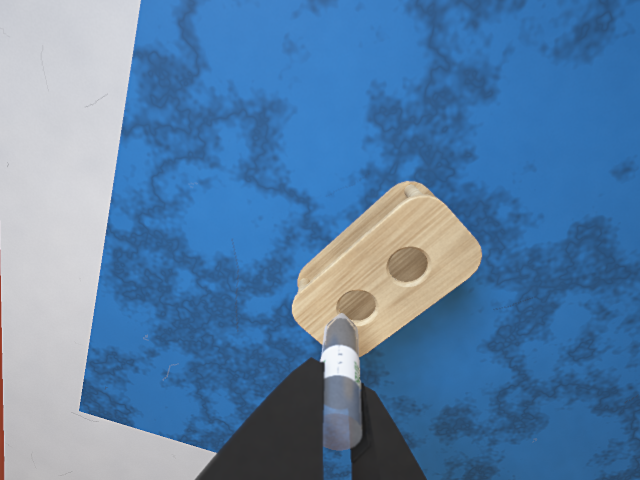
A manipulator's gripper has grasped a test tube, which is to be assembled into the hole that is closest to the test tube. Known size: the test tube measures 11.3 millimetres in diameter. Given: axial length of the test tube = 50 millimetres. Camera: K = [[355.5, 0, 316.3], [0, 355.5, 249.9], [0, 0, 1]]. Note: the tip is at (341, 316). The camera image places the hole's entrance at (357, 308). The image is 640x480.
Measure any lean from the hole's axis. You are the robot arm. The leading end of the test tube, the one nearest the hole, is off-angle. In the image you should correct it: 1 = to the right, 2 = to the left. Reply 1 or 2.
2
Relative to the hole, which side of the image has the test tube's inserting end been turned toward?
Right
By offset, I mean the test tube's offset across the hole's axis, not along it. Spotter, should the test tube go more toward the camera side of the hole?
No
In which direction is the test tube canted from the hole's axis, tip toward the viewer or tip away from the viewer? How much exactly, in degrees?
2° away
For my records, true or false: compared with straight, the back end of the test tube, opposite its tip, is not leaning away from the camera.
True
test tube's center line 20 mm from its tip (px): (340, 351)
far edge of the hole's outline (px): (358, 323)
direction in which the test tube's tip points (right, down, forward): [0.09, -0.36, 0.93]
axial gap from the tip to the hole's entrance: 8.3 mm
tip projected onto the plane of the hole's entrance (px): (341, 304)
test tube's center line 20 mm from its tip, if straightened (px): (342, 352)
